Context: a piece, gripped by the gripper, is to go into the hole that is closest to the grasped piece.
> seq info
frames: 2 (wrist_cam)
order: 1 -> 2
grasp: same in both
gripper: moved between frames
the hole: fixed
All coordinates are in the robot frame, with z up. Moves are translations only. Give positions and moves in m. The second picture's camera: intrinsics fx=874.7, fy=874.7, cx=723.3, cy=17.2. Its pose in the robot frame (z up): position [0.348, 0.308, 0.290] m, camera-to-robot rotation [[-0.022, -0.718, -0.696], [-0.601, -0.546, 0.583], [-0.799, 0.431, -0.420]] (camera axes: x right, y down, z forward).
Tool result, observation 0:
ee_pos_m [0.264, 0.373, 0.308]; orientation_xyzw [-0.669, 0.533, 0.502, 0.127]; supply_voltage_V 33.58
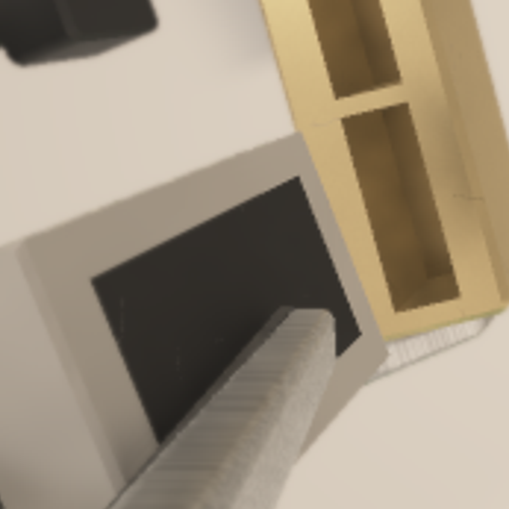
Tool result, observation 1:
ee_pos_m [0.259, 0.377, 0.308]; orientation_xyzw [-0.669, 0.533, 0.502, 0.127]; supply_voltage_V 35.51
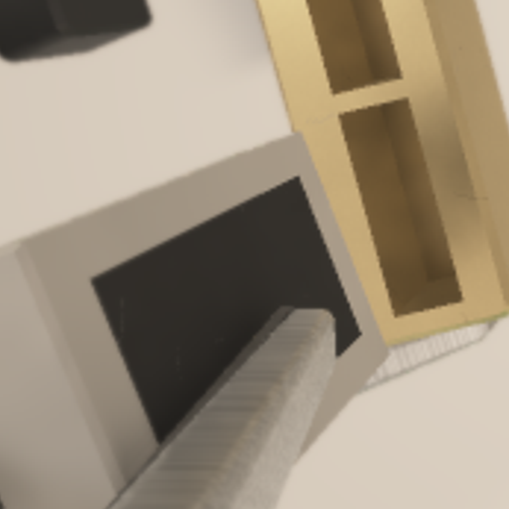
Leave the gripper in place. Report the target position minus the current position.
[0.000, 0.000, 0.000]

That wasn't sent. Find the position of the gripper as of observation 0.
[0.264, 0.373, 0.308]
